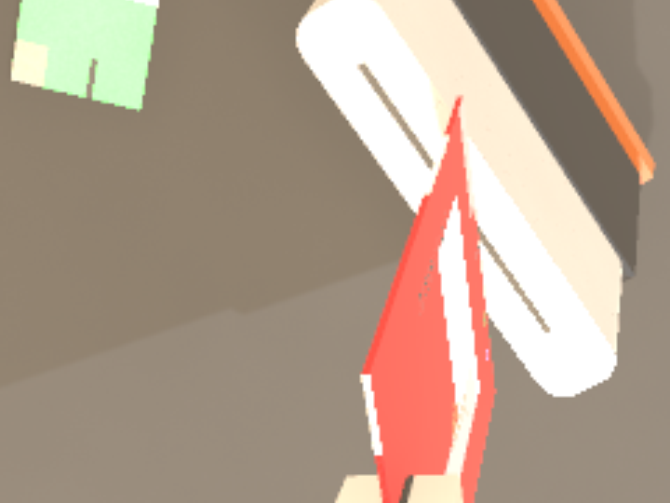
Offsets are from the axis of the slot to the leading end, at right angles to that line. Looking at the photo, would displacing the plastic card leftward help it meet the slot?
Yes
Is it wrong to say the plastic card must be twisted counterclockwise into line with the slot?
No
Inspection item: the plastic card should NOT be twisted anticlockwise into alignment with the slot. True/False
False
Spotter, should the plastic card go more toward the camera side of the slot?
Yes
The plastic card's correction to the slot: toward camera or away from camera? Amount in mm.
Toward camera, 6.2 mm.
